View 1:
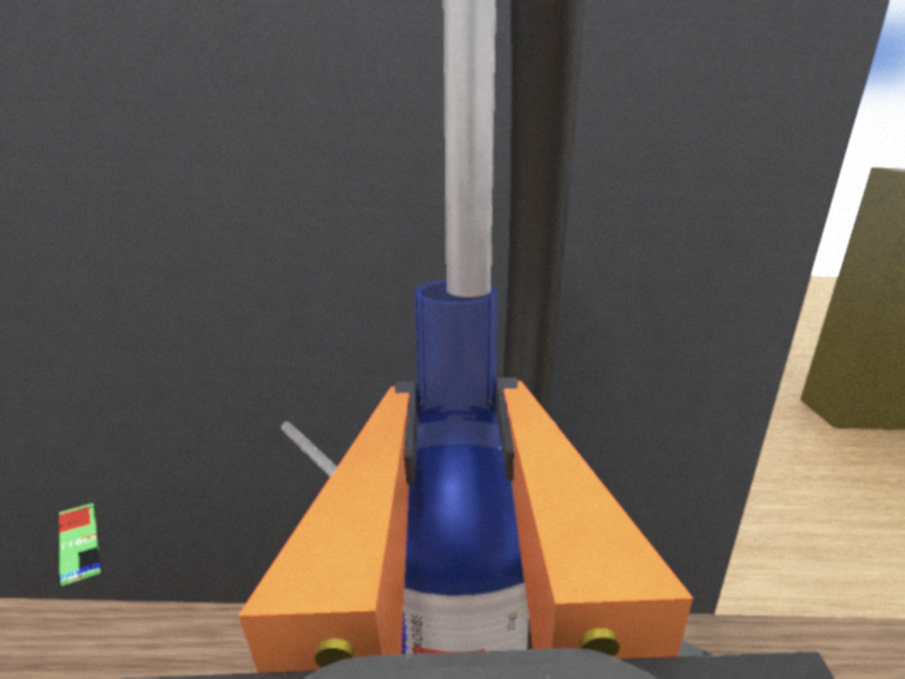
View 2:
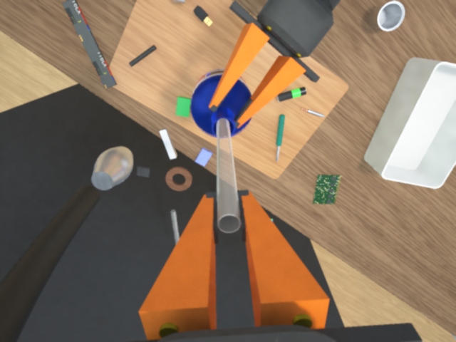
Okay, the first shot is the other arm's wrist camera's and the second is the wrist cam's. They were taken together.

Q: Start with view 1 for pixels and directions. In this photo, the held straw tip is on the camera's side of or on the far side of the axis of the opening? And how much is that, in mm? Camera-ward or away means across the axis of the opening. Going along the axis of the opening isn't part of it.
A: camera's side, 3.0 mm
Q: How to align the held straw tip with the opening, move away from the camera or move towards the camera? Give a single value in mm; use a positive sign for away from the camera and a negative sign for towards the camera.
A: 3.0
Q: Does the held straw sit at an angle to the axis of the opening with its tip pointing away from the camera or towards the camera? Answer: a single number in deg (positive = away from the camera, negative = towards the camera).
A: 0
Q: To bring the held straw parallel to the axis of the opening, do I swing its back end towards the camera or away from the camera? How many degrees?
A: 0°
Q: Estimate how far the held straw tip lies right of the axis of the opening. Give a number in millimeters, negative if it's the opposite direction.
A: 3.1
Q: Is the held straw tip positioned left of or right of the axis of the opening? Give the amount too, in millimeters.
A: right, 3.1 mm
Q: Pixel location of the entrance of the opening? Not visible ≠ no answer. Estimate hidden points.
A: (456, 291)
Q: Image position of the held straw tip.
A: (468, 290)
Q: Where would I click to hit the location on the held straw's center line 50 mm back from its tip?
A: (469, 66)
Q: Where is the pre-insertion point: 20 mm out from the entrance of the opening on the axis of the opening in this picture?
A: (455, 211)
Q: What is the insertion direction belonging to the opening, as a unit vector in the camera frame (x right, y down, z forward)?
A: [0.01, 0.93, 0.37]
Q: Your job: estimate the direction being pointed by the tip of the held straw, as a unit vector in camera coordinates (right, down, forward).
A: [0.01, 0.93, 0.37]
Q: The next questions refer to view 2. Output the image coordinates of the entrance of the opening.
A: (223, 128)
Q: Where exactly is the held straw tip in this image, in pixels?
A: (222, 124)
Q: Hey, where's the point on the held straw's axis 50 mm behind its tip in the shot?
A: (224, 147)
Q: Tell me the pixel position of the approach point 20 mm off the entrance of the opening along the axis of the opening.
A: (224, 136)
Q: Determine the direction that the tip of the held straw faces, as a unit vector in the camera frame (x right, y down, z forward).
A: [-0.04, -0.48, 0.88]
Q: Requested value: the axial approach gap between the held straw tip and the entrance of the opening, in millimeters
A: 1.2 mm
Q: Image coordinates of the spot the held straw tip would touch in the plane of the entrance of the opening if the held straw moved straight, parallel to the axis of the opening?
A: (222, 123)
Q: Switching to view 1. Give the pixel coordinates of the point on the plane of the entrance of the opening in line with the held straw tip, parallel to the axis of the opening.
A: (468, 294)
